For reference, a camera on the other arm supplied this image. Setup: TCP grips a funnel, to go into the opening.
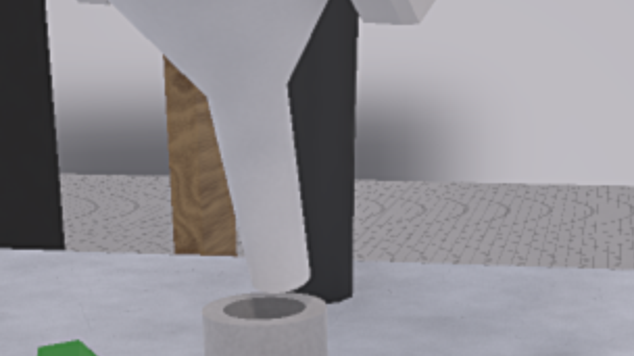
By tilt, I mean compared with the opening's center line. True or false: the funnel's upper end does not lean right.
true
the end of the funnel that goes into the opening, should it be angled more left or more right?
left
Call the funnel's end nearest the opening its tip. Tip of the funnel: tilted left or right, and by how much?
Right by 7.2°
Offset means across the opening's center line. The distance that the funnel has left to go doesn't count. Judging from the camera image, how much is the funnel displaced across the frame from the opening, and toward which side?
2.5 mm toward the right
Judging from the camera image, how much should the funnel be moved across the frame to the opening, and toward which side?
2.5 mm toward the left
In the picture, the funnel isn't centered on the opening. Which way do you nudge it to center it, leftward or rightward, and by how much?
Leftward, 2.5 mm
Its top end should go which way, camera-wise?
Away from the camera.
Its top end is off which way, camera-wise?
Toward the camera.
